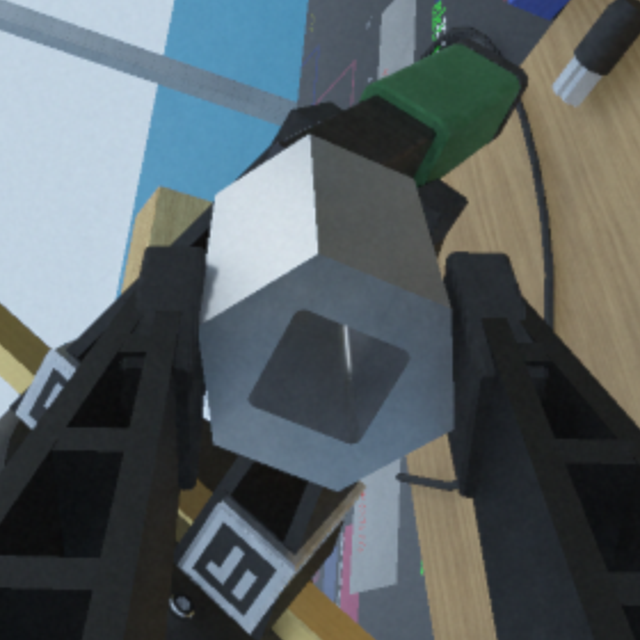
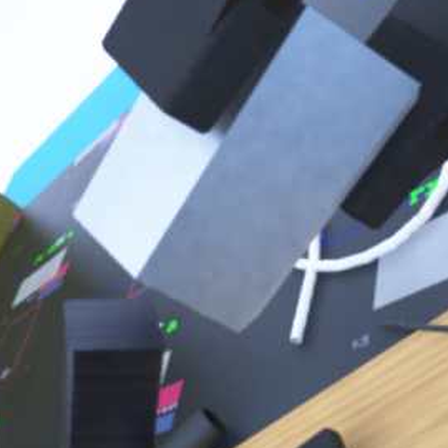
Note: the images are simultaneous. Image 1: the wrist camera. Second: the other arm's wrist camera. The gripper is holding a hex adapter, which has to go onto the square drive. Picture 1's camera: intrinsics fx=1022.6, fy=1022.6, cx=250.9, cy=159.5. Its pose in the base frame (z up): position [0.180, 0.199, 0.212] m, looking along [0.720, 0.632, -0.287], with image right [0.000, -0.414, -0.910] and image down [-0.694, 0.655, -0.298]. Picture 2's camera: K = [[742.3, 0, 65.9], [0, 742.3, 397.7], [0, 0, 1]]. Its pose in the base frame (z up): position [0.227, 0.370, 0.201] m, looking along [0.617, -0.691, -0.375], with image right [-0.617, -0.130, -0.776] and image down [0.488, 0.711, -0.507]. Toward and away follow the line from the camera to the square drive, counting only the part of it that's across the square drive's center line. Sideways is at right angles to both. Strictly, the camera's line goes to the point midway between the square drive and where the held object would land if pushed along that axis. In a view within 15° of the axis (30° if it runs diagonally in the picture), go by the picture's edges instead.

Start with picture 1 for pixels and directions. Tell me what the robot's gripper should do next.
Swing the hex adapter's back end 23° toward the top of the picture and 20° away from the viewer, pivoting on its leading end. Move the hex adapter 5.8 mm toward the top of the picture and 5.0 mm away from the viewer. Then guide it straight on.
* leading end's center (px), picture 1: (318, 236)
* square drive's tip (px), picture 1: (293, 201)
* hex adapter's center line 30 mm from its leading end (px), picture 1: (327, 368)
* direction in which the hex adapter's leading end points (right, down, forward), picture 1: [0.03, -0.39, 0.92]
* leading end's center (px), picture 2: (168, 268)
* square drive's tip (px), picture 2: (112, 322)
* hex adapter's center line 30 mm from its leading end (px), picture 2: (310, 49)
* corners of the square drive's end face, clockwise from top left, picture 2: (63, 299), (151, 298), (166, 347), (68, 350)
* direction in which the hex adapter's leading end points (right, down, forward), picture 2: [-0.48, 0.76, 0.43]
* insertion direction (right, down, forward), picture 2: [-0.01, 0.79, 0.61]
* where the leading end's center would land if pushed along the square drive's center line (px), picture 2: (164, 314)
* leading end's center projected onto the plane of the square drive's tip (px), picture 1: (341, 220)
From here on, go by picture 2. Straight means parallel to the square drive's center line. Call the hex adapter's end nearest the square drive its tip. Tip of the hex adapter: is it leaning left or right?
Left.
